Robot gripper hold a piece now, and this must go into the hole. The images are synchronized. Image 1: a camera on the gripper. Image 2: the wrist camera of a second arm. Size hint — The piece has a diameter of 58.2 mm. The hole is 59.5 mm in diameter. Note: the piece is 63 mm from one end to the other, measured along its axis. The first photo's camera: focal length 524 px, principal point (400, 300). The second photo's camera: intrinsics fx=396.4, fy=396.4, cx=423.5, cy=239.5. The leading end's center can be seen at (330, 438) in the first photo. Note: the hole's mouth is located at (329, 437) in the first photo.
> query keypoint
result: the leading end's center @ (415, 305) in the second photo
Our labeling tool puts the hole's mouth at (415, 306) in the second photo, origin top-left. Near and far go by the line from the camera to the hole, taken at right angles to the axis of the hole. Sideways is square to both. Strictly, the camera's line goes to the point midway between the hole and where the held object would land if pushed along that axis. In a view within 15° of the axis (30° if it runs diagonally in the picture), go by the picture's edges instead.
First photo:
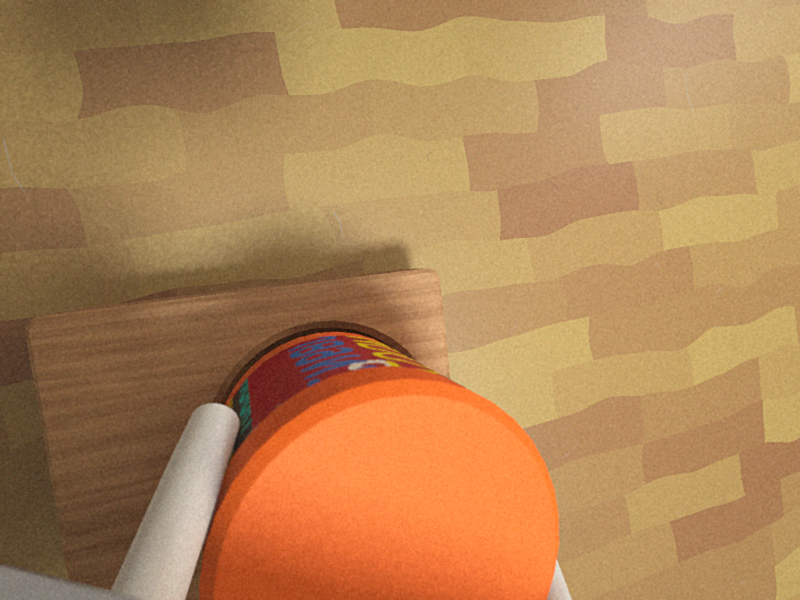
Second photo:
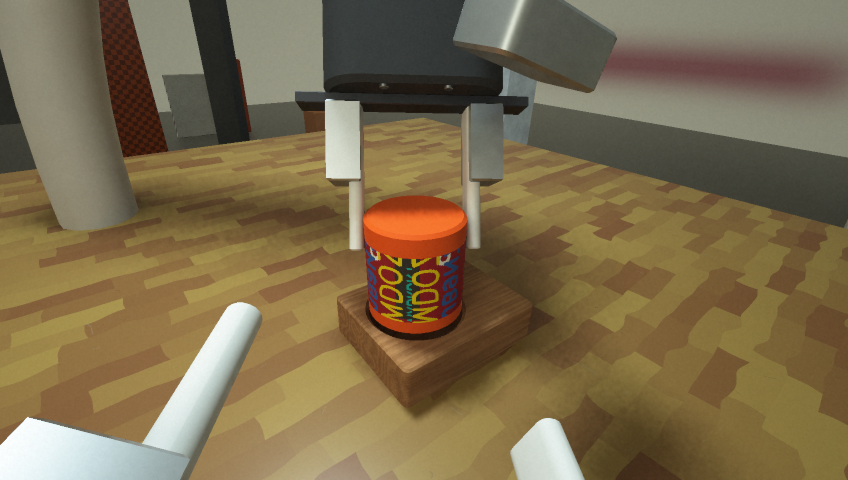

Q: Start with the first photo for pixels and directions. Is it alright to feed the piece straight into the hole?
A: Yes. It's lined up and straight, so guide it straight in.

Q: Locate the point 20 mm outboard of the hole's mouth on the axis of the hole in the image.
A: (342, 463)

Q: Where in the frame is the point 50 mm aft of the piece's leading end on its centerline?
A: (379, 528)

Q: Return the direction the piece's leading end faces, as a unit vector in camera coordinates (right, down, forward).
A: [-0.30, -0.06, 0.95]

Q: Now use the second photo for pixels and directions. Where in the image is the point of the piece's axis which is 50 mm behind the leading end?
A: (415, 234)

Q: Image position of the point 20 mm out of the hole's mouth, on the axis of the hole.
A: (416, 279)

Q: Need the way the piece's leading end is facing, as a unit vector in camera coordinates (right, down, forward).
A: [-0.01, 0.89, 0.46]

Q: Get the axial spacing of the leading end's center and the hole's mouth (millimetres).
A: 0.8 mm

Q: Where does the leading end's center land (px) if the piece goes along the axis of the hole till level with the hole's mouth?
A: (415, 306)

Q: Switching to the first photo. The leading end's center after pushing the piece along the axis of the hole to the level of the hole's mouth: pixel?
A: (329, 438)

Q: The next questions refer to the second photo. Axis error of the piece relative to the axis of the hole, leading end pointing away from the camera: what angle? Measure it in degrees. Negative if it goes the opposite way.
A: 0

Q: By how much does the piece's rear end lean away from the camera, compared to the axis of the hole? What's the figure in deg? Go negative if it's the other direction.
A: 0
